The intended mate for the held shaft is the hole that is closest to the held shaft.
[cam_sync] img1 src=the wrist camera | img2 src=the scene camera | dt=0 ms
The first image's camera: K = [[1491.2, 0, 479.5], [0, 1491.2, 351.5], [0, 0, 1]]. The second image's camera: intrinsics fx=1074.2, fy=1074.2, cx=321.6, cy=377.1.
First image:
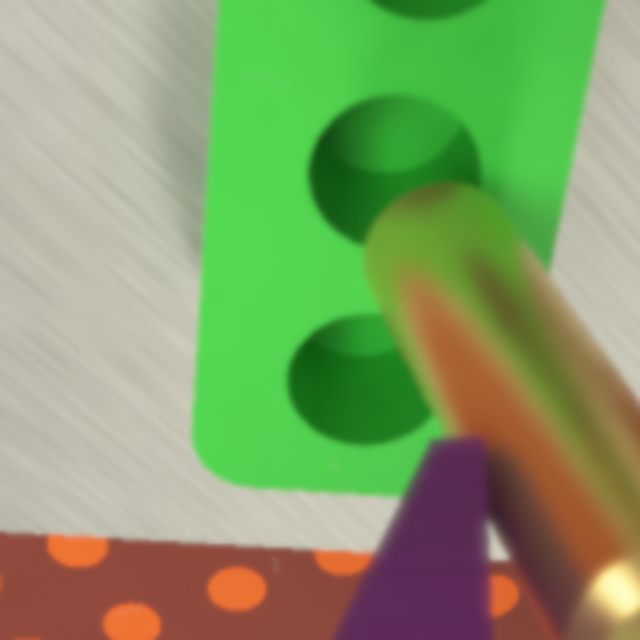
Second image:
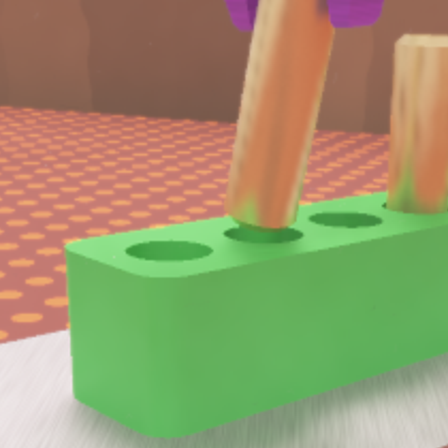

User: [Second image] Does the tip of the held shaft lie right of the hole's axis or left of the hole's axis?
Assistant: Left

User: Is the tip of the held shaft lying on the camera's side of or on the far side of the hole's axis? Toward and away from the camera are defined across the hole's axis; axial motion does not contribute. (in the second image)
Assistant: Camera's side

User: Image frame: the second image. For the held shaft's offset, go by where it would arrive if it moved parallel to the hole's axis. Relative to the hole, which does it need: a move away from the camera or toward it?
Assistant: away

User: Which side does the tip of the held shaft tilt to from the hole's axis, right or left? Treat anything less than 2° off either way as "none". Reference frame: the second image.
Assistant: Left

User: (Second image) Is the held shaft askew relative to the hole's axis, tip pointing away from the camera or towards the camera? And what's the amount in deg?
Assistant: Away, 9°

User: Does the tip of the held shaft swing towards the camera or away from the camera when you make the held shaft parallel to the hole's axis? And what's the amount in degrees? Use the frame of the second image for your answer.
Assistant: Towards, 9°
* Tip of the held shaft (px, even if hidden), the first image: (431, 243)
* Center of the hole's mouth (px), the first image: (395, 175)
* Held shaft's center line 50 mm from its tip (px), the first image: (634, 573)
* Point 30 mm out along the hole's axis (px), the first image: (412, 340)
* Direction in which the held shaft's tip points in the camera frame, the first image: [-0.31, -0.53, 0.79]
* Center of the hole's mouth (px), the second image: (263, 233)
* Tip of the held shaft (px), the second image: (258, 221)
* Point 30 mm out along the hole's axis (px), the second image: (265, 87)
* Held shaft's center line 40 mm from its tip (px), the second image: (295, 22)
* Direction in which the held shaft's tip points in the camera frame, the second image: [-0.20, 0.86, 0.47]
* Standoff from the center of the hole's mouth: 3.9 mm
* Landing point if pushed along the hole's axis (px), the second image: (258, 240)
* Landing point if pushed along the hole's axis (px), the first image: (429, 224)
